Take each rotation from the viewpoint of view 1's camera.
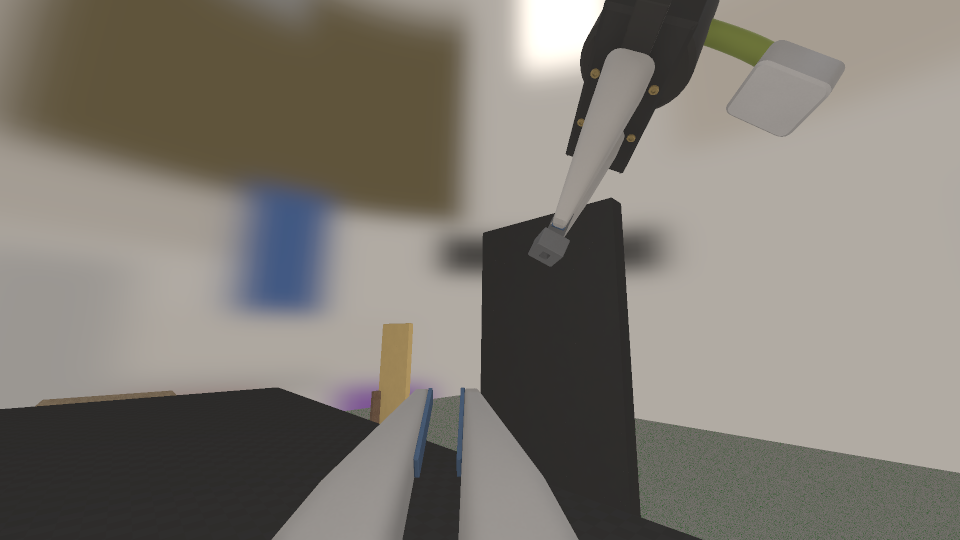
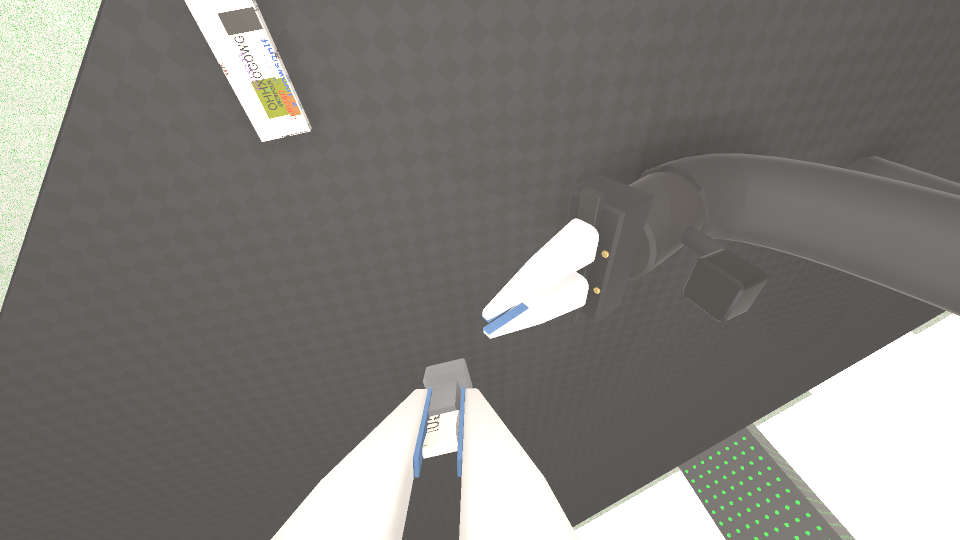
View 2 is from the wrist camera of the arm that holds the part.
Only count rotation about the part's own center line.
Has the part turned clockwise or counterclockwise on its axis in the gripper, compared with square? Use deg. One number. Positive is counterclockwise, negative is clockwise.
-13.9

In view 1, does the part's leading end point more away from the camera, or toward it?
toward
